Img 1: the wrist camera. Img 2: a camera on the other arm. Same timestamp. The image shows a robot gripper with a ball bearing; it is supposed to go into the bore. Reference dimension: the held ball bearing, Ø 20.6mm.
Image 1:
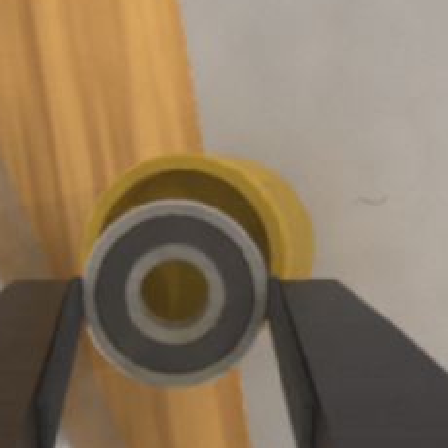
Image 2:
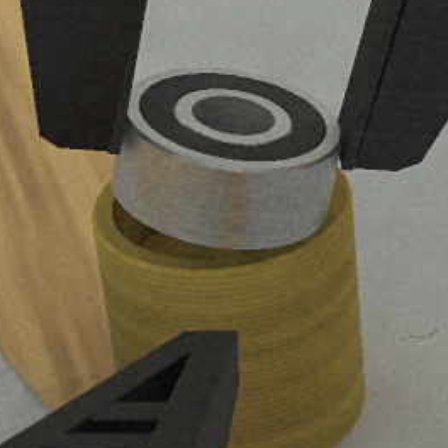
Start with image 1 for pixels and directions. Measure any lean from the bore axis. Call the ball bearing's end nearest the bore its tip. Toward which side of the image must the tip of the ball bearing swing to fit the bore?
Right
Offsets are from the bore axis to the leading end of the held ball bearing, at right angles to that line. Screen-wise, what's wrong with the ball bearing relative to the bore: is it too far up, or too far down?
It's too far down on the screen.
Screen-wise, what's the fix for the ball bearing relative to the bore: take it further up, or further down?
Take it further up on the screen.
